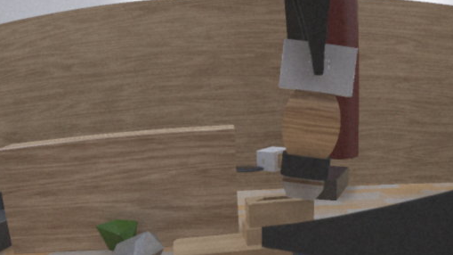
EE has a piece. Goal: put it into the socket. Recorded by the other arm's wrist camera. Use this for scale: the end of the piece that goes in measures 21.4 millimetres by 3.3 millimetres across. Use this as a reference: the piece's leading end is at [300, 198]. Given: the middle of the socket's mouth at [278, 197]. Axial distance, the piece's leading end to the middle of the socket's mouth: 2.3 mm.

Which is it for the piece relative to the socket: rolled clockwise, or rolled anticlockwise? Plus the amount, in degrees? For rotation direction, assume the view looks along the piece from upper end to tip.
15 degrees clockwise
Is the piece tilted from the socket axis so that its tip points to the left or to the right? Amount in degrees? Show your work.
Tip at [300, 198]
50 mm back along its center line: [313, 101]
If it were straight, that would be at [299, 101]
The difference has a component of 13.4 px to the right
At about 2.01 px/mm, that's 13.4 / 2.01 = 6.7 mm
Its upper end leans asin(6.7 / 50) = 8° that way, so its tip points to the left
Answer: 8 degrees left
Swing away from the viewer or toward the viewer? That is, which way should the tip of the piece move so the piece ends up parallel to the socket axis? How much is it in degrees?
2 degrees away
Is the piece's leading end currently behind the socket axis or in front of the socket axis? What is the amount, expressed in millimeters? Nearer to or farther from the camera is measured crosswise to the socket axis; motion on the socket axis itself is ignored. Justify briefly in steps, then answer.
Tip at [300, 198], socket at [278, 197]
Gap along the axis ≈ 2.3 mm
Pushed straight in, it lands at [301, 202]
Its miss has a component of 5.2 px toward the viewer
Scale that way ≈ 0.51 px/mm
Offset = 5.2 / 0.51 = 10.2 mm
Answer: 10.2 mm in front
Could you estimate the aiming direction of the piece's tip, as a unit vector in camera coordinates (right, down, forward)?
[-0.11, 0.95, 0.29]
